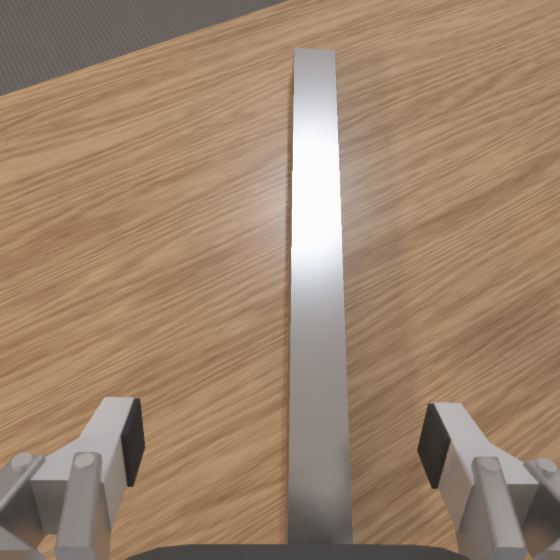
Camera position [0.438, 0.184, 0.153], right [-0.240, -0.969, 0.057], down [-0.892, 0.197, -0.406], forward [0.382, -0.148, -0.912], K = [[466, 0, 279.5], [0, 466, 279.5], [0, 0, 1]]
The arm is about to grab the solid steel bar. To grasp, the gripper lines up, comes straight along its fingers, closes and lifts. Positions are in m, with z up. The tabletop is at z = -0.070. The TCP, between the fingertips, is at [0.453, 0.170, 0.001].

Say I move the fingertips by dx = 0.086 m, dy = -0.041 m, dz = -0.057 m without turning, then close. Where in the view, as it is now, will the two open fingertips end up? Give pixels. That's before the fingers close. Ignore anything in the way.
[227, 245] and [398, 251]

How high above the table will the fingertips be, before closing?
0.013 m

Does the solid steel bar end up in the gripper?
Yes.

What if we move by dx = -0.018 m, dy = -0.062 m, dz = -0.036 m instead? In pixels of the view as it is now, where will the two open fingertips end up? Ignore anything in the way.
[330, 443] and [551, 446]

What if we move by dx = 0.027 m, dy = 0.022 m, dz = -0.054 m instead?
[109, 388] and [312, 391]
